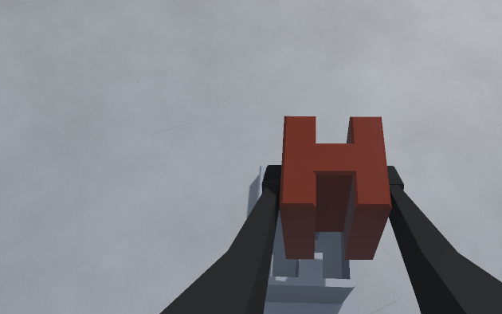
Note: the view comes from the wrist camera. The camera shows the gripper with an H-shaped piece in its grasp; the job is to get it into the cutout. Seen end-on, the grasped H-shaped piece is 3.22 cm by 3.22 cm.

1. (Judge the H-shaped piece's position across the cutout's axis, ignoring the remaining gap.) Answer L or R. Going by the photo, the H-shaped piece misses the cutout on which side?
R
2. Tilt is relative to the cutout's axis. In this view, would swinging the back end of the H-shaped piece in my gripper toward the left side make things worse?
Yes
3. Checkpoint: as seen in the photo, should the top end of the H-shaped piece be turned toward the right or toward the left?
right
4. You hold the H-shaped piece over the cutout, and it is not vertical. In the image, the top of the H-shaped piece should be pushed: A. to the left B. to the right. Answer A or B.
B
